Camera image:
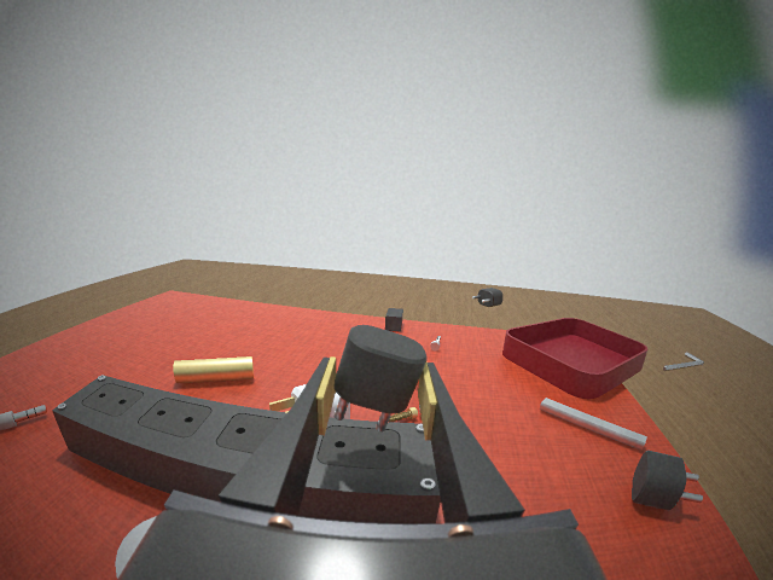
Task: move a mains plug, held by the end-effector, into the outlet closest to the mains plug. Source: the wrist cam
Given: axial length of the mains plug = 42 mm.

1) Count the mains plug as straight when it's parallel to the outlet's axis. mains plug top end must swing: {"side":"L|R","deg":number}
{"side":"L","deg":15}

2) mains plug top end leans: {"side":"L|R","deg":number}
{"side":"R","deg":15}
